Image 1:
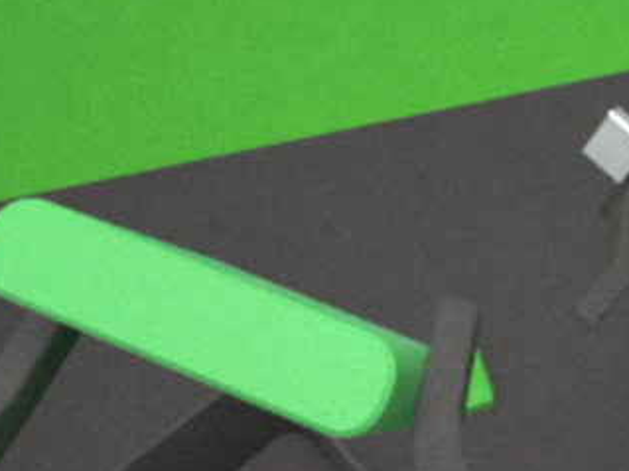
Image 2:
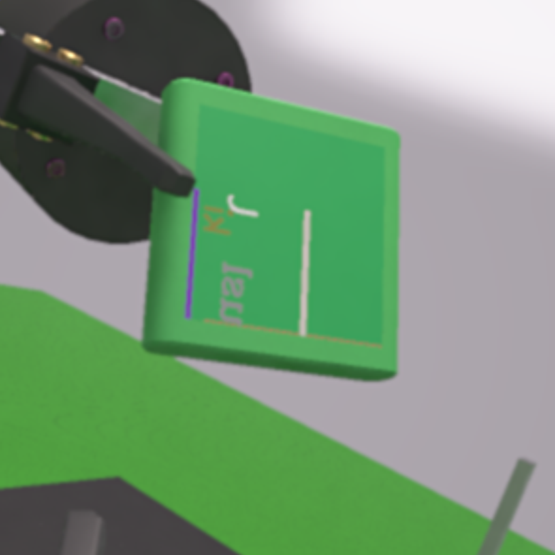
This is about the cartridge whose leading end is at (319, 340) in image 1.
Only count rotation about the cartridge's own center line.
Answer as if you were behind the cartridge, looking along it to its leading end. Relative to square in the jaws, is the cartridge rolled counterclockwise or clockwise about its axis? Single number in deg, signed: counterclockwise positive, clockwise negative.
-19
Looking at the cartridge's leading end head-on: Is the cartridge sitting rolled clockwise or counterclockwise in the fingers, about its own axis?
counterclockwise
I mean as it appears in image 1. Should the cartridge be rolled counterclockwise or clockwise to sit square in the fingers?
counterclockwise
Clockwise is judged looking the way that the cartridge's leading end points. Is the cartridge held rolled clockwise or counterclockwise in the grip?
clockwise
